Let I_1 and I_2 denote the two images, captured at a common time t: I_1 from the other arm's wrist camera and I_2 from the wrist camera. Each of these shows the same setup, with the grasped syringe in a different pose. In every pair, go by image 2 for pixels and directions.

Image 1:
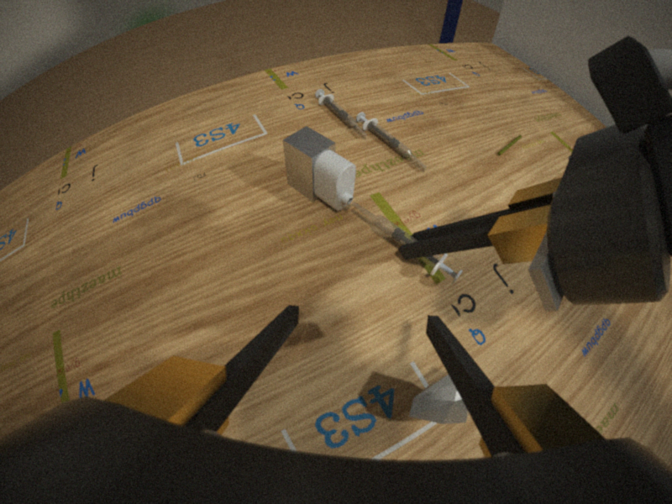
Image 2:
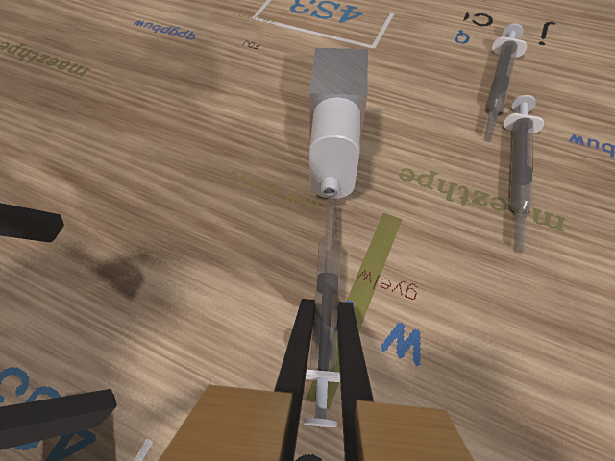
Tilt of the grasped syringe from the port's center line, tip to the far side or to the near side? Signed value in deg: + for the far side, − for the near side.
1

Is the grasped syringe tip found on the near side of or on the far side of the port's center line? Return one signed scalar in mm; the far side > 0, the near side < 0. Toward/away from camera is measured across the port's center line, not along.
3

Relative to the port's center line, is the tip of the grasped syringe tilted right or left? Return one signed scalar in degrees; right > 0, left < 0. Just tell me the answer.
-1

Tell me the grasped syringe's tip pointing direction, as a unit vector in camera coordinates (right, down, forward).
[0.09, -0.85, 0.51]

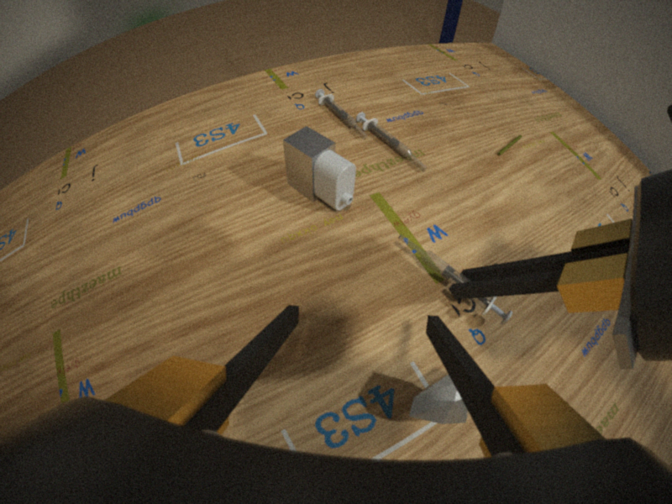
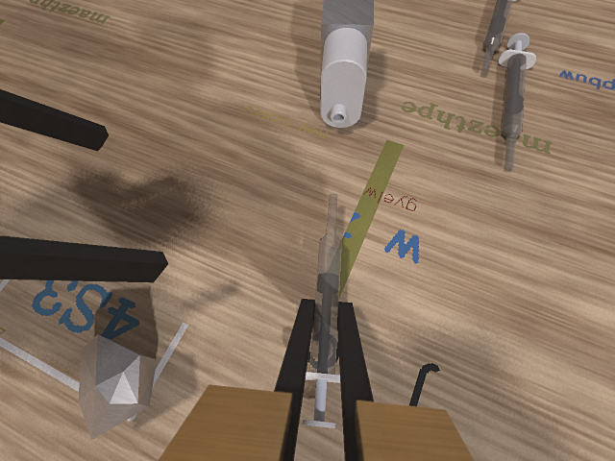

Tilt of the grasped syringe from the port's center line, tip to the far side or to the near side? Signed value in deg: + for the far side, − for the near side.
0

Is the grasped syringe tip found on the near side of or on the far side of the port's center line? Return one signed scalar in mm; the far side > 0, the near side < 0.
0

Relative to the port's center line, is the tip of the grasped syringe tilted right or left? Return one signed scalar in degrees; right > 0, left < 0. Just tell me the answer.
0

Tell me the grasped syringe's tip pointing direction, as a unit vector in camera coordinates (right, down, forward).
[0.10, -0.89, 0.45]
